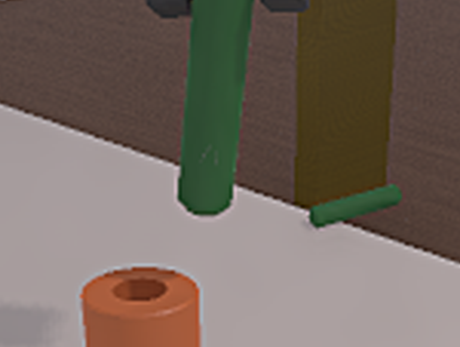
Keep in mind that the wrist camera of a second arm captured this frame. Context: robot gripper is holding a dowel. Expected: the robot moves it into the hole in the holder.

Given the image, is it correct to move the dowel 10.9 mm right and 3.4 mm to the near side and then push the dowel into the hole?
No. That move goes the wrong way. Tilt the dowel's rear end 7° left, pivoting on its tip. Move the dowel 10.9 mm left and 3.4 mm to the near side. Then slide it straight in.
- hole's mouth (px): (139,289)
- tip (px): (203,209)
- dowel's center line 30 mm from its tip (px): (222,4)
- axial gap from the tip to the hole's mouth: 11.5 mm
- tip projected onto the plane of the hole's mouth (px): (206,278)
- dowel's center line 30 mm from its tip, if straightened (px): (196,1)
